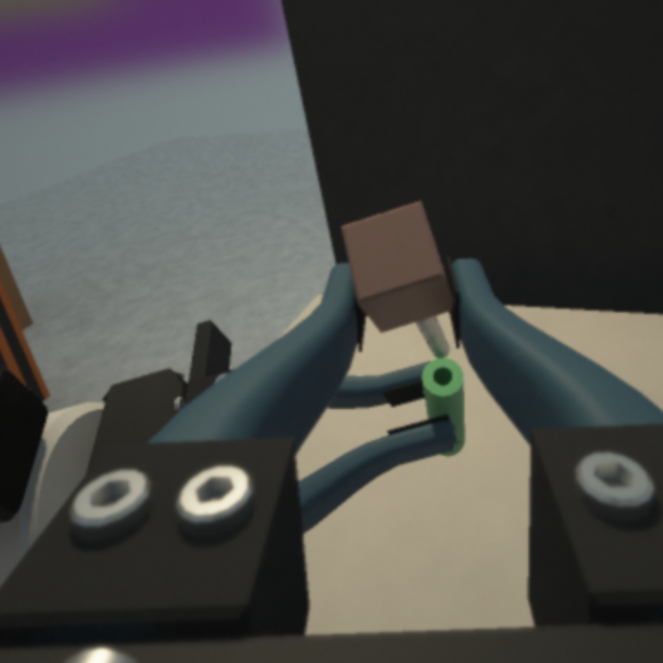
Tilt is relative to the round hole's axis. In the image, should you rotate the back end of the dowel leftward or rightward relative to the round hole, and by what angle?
Rightward, 6°
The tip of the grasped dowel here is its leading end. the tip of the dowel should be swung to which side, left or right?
left
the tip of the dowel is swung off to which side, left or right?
right
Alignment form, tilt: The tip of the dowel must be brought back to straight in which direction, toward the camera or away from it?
The tip must be brought back 17° toward the camera.
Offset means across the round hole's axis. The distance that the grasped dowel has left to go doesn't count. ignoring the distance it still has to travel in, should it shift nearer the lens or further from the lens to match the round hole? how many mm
nearer the lens, 1.4 mm
